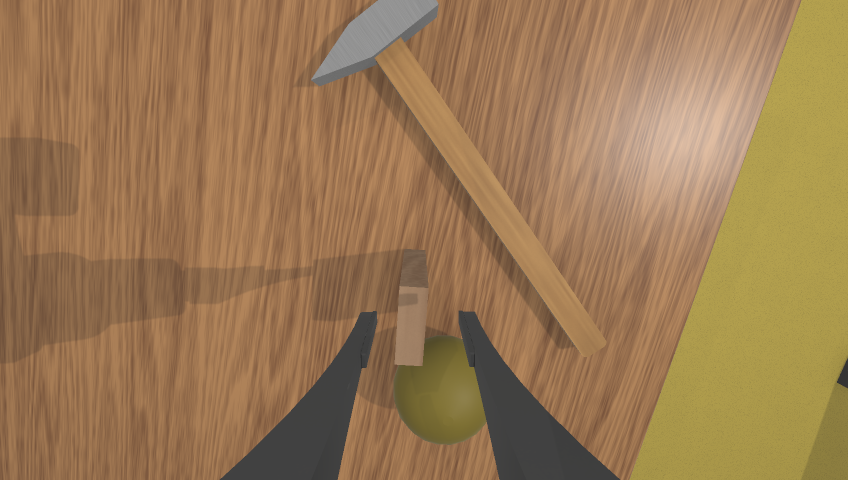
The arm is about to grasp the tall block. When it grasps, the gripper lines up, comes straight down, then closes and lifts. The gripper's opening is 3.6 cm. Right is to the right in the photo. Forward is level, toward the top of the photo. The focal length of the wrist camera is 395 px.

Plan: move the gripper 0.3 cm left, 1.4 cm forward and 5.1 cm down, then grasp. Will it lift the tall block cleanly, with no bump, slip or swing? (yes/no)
no
